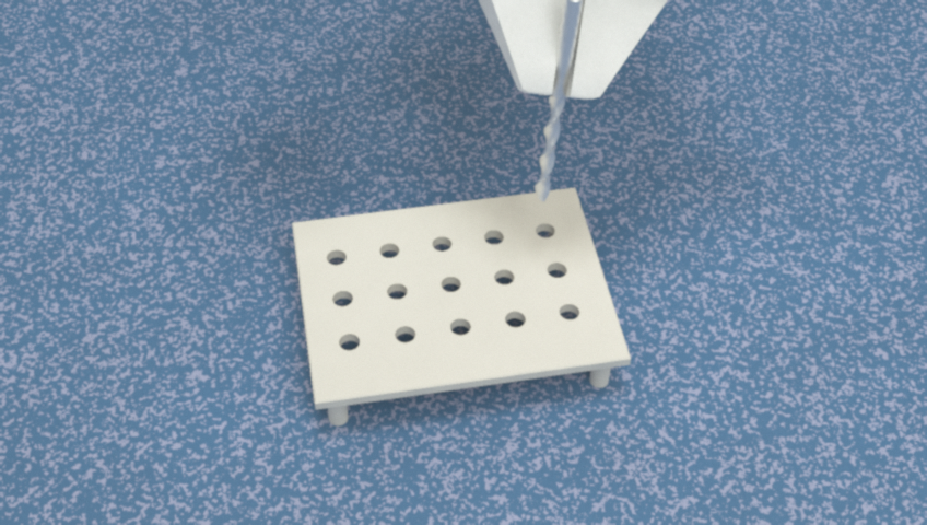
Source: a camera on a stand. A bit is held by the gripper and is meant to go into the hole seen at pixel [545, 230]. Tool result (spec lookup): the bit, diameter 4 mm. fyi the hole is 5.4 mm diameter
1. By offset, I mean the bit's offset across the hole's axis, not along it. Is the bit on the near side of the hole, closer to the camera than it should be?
Yes
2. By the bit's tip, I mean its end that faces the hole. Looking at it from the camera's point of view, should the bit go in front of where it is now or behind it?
behind
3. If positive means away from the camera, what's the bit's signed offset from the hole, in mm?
-9 mm
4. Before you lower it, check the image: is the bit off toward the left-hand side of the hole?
Yes
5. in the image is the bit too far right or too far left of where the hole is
too far left
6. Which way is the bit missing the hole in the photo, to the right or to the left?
It's missing it to the left.
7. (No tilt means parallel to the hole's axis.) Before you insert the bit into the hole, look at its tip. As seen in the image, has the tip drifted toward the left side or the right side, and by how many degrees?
The left side, 3 degrees
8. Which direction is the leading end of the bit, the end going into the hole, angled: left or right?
left
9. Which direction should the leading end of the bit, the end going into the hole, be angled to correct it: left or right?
right
